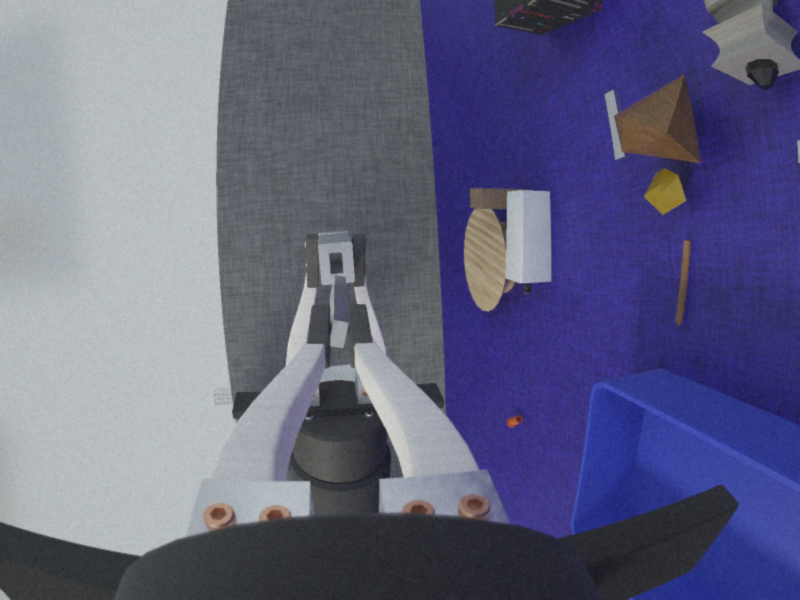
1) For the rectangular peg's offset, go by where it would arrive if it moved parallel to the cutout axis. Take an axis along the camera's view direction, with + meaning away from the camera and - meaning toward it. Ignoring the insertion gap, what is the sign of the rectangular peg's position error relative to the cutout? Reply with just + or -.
+
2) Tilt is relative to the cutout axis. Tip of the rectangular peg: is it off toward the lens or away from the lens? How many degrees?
Away from the lens, 2°
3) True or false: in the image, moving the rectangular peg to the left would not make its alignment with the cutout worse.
False
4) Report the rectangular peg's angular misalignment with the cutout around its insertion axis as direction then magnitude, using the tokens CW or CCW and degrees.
CW 16
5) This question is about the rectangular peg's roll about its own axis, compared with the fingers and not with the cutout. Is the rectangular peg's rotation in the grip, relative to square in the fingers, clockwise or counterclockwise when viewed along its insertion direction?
Clockwise
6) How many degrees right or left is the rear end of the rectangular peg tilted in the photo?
3° left.
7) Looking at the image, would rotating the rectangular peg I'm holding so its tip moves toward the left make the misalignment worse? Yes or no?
No
